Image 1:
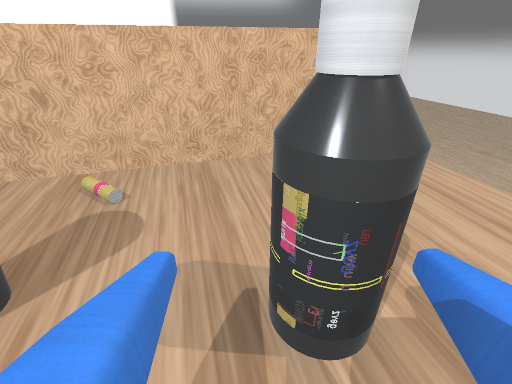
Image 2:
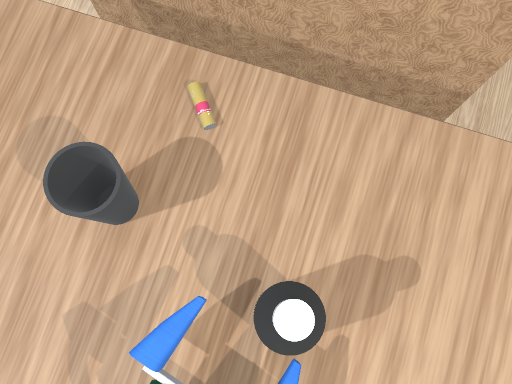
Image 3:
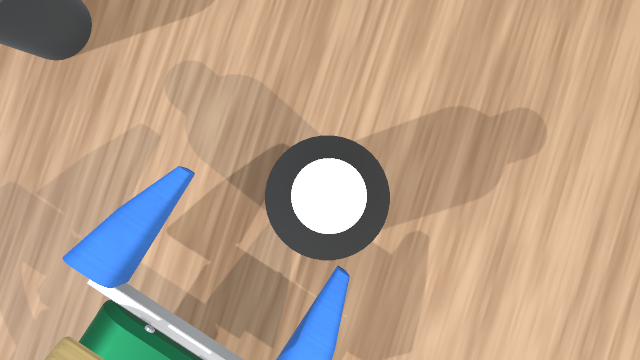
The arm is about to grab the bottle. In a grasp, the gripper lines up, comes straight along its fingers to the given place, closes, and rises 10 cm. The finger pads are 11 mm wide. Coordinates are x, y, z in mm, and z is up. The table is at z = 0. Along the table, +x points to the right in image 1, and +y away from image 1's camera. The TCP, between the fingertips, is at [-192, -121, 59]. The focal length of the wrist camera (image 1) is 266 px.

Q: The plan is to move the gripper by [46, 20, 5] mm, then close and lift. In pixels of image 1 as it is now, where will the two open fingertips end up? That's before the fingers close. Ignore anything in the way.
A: [295, 219] and [502, 217]

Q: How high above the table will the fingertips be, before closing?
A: 65 mm

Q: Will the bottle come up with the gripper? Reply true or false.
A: false
